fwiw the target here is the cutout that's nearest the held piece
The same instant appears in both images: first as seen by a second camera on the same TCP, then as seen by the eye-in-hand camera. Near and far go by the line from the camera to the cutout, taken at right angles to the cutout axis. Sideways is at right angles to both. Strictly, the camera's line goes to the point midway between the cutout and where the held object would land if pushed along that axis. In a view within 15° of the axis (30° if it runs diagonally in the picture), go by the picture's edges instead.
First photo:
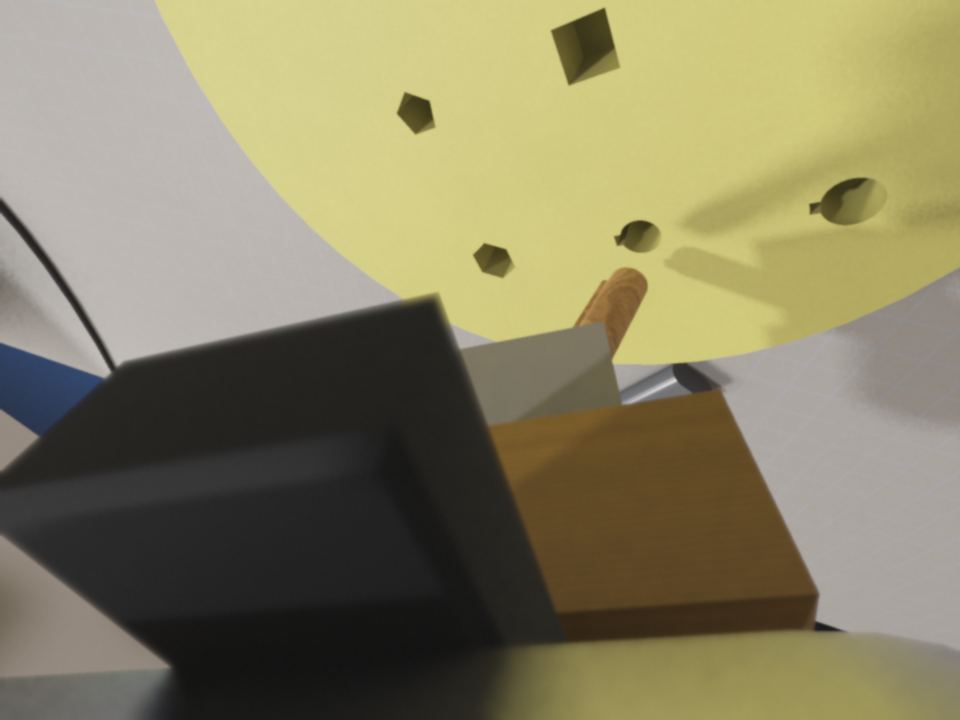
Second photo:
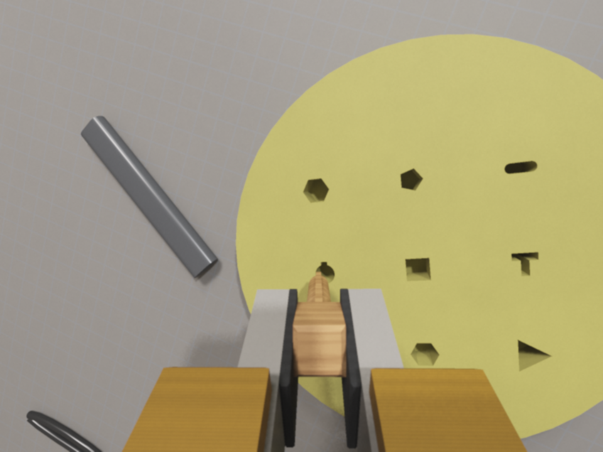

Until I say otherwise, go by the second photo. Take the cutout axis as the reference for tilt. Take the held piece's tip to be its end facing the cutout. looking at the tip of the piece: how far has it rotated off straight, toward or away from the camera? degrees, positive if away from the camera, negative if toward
+10°

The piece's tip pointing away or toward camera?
away

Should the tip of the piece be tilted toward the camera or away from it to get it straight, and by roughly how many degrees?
Toward the camera, 10°

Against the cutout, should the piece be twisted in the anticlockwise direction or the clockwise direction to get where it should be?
anticlockwise

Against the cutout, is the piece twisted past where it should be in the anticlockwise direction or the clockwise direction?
clockwise

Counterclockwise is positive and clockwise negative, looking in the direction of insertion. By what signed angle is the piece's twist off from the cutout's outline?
-5°

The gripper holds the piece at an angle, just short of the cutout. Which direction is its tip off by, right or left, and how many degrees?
Left, 7 degrees

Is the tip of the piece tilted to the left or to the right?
The tip is tilted to the left.
